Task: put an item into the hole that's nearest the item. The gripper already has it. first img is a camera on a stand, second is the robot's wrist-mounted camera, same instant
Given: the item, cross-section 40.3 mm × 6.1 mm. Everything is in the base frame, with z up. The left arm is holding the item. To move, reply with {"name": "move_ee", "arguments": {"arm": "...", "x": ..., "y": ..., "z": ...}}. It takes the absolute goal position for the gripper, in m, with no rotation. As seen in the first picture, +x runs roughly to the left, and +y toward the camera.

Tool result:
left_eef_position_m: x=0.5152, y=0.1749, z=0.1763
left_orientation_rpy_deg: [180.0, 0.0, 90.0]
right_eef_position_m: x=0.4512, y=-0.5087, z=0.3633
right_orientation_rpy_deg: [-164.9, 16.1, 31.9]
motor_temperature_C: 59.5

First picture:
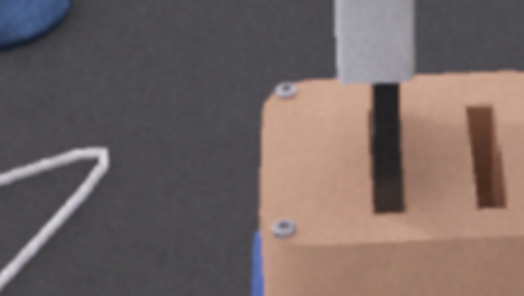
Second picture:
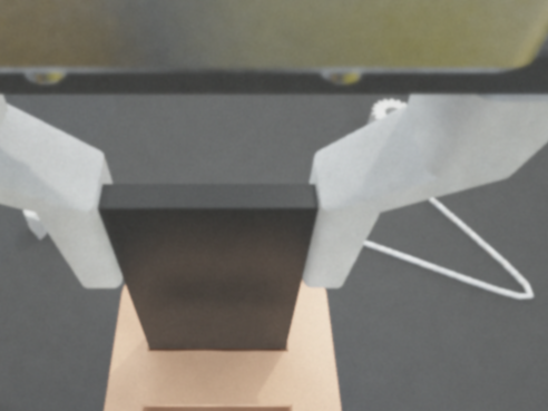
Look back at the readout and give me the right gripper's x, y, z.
x=0.4512, y=-0.5087, z=0.3633
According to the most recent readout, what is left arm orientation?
[180.0, 0.0, 90.0]
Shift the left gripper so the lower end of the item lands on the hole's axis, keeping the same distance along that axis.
{"name": "move_ee", "arguments": {"arm": "left", "x": 0.5152, "y": 0.1749, "z": 0.1763}}
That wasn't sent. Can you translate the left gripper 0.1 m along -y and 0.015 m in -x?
{"name": "move_ee", "arguments": {"arm": "left", "x": 0.5002, "y": 0.0749, "z": 0.1763}}
